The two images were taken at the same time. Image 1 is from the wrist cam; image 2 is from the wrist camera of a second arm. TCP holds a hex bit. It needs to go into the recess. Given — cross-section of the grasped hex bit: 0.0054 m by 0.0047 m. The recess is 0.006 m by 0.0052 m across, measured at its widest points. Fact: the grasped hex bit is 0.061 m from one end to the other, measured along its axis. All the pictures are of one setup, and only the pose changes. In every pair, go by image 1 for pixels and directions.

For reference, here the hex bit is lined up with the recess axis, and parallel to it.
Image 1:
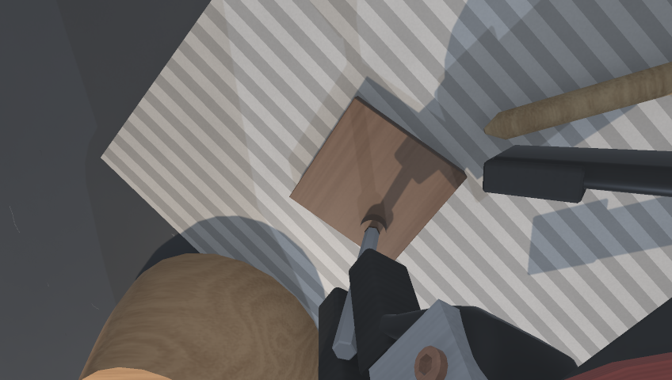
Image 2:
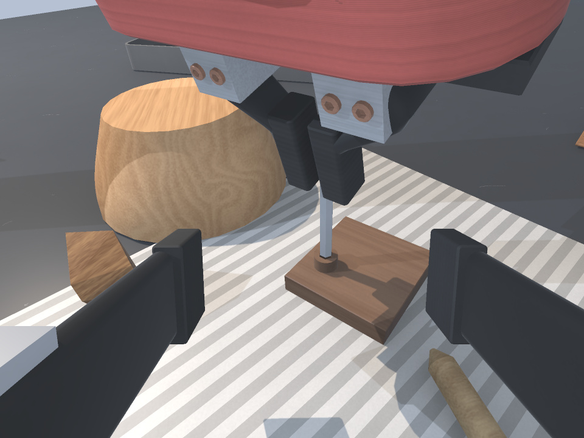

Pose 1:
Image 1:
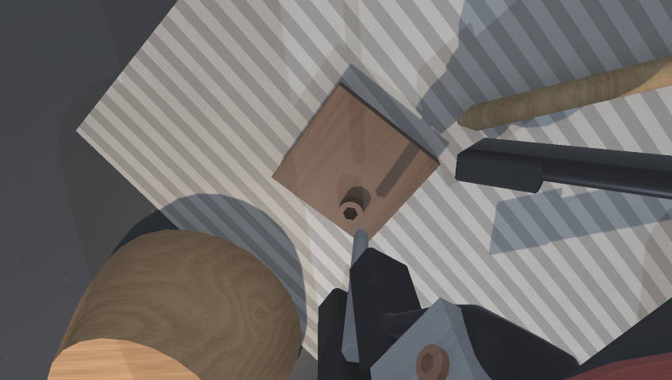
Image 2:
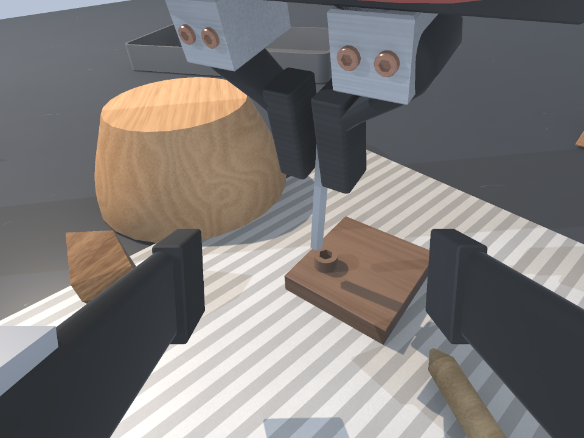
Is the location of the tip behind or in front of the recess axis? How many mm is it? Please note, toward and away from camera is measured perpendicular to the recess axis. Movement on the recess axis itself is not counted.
3.4 mm behind

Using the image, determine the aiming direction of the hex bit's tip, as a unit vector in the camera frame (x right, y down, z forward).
[0.09, -0.30, 0.95]

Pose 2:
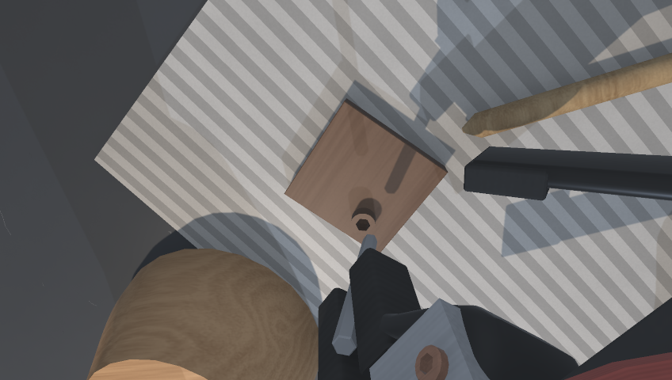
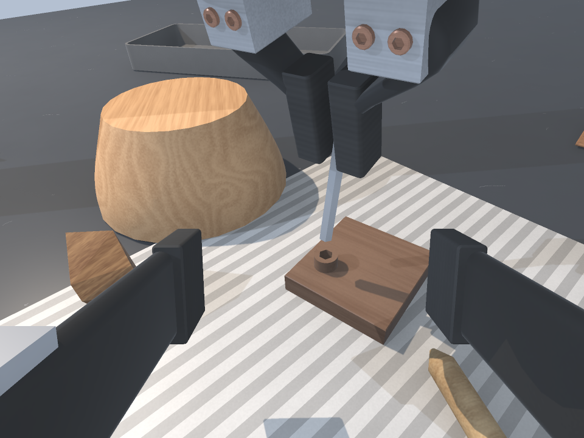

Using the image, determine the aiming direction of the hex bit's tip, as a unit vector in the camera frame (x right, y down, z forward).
[0.18, -0.24, 0.95]

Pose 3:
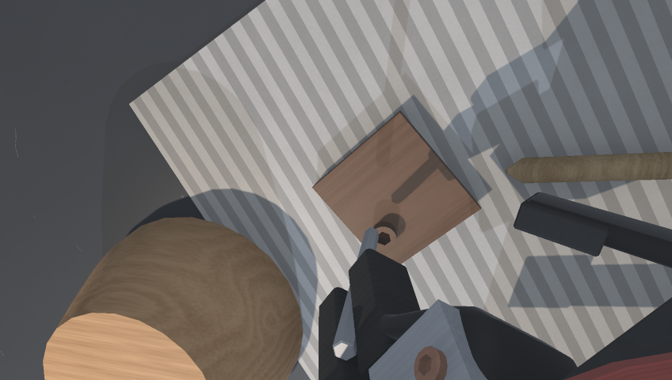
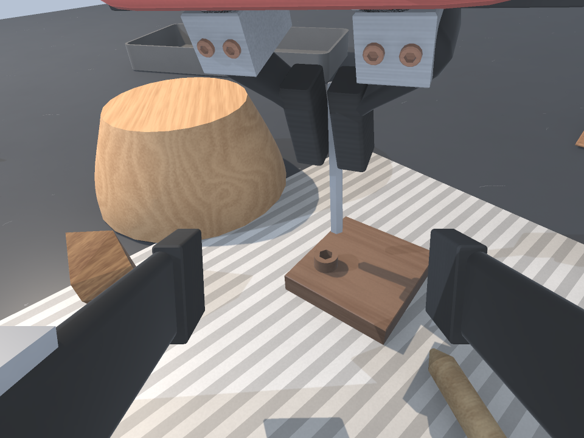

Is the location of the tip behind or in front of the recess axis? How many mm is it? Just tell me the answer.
5.0 mm in front

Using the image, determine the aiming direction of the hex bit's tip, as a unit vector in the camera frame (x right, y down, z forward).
[0.19, -0.30, 0.93]
